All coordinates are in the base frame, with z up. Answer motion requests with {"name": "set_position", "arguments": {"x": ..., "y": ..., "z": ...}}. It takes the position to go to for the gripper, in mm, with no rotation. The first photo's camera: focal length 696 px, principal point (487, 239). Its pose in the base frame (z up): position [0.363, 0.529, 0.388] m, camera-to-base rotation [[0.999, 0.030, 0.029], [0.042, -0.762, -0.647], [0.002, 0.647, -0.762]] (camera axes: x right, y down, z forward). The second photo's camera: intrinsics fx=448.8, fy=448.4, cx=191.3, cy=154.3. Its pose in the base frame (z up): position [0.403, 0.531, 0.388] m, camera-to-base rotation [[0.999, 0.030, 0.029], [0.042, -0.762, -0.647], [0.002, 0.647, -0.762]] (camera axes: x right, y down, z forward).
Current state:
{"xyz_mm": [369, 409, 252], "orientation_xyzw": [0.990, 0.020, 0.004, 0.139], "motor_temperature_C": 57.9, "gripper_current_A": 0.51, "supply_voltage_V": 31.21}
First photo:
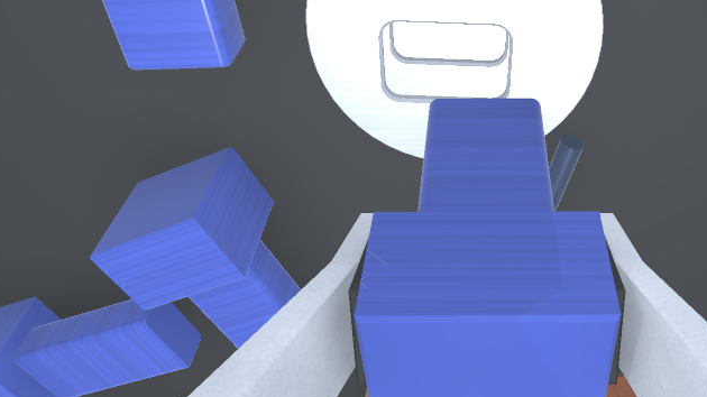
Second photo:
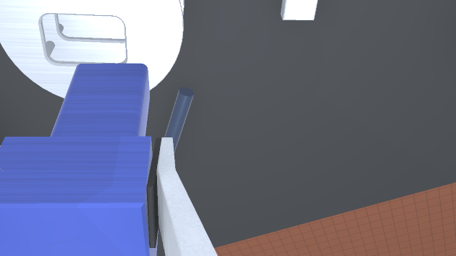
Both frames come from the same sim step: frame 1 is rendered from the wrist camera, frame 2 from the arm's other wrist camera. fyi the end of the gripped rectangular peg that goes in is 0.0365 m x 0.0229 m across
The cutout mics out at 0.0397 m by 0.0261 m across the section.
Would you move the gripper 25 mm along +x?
{"name": "set_position", "arguments": {"x": 394, "y": 409, "z": 252}}
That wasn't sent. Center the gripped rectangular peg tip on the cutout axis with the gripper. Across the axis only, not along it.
{"name": "set_position", "arguments": {"x": 356, "y": 430, "z": 252}}
